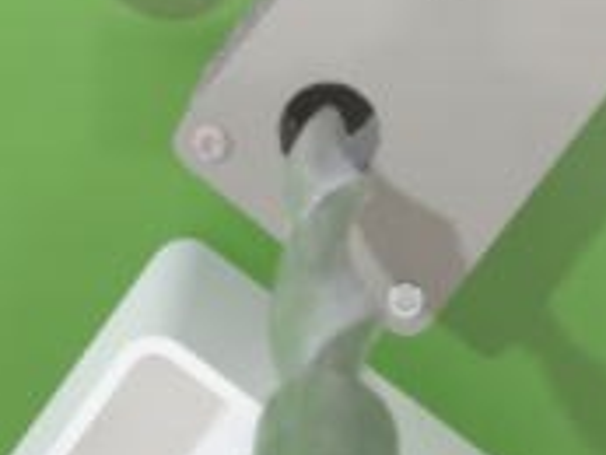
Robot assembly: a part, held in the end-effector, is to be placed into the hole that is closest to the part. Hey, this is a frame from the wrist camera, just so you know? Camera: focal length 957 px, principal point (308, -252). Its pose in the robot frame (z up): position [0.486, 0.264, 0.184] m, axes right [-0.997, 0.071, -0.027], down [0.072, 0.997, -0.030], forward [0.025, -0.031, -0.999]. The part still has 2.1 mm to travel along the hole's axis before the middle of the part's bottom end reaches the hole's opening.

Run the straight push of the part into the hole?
Yes. It's lined up and straight, so push it straight in.
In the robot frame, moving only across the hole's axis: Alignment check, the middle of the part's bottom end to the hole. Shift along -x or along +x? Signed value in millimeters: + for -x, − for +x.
0
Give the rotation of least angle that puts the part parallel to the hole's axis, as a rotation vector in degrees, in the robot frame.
[0, 0, 0]
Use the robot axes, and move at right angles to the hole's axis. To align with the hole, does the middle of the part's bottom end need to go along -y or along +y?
-y
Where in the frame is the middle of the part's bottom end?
(329, 145)
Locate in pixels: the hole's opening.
(329, 133)
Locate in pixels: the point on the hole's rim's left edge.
(277, 132)
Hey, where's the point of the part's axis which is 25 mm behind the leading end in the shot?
(328, 220)
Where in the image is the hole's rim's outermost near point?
(329, 81)
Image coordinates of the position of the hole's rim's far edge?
(328, 185)
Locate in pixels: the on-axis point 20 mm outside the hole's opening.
(328, 188)
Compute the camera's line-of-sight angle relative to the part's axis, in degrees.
21
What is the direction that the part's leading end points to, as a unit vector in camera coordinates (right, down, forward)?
[0.03, 0.03, 1.00]
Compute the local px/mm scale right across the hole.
6.4
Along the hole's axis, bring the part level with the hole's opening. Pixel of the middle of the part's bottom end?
(329, 140)
